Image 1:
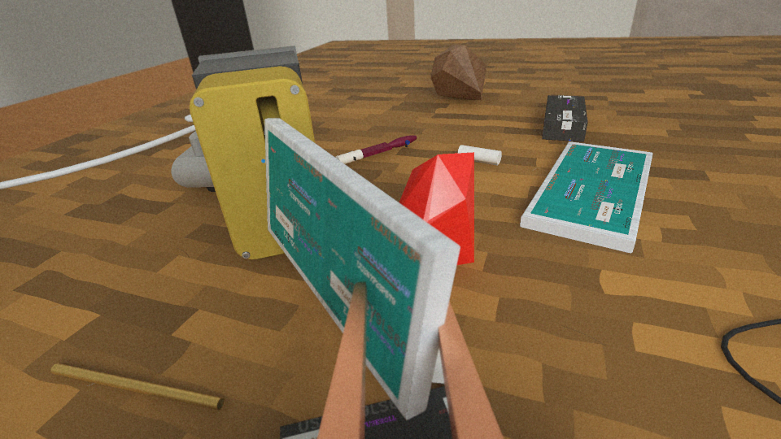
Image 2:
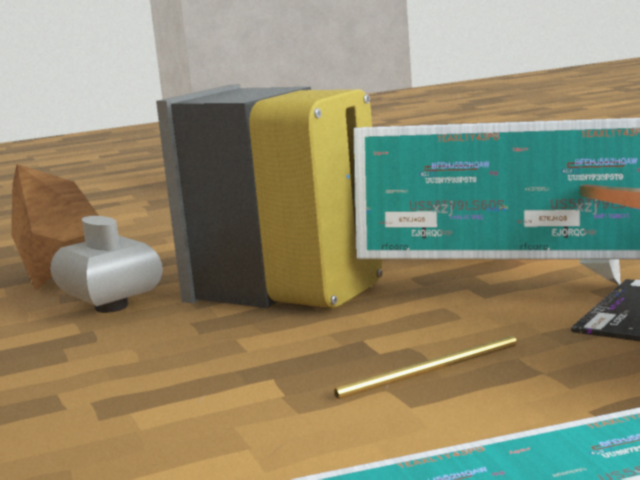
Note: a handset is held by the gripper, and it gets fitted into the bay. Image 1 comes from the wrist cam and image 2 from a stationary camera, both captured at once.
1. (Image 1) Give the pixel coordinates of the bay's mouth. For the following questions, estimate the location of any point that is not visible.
[279, 158]

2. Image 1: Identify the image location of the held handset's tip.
[274, 177]

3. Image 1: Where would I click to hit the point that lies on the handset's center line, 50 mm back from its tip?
[311, 217]

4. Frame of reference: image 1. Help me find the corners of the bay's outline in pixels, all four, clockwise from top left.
[255, 98], [275, 95], [299, 209], [282, 212]

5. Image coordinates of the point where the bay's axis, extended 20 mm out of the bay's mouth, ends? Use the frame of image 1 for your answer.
[280, 173]

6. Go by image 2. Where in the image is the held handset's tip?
[357, 193]

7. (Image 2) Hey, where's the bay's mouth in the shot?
[355, 173]

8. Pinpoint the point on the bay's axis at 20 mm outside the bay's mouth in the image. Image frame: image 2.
[392, 174]

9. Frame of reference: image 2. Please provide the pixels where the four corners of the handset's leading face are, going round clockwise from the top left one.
[354, 127], [358, 128], [360, 257], [356, 259]

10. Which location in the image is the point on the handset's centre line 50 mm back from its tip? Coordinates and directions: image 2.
[461, 191]

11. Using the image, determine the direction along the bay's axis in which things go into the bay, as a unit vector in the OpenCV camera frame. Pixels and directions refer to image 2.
[-0.84, -0.07, 0.54]

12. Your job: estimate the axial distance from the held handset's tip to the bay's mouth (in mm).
2.8 mm

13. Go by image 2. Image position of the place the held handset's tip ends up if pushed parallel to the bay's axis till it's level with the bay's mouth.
[352, 193]

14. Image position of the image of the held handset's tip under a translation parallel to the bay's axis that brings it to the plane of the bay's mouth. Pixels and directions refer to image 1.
[273, 175]

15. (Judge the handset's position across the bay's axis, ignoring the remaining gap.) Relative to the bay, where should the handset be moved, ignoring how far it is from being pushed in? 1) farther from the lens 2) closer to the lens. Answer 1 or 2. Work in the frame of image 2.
1

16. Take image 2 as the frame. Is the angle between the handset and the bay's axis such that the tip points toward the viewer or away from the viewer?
toward

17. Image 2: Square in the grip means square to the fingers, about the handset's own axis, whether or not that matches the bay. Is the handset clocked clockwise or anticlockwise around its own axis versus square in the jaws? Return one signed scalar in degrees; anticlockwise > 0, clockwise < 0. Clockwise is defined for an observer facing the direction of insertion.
-11

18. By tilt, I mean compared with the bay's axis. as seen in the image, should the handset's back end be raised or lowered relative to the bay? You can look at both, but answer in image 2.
it should be lowered.

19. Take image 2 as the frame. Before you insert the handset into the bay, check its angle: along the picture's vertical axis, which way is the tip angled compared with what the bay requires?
Down

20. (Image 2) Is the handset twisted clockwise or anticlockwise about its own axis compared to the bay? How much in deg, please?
clockwise, 11°
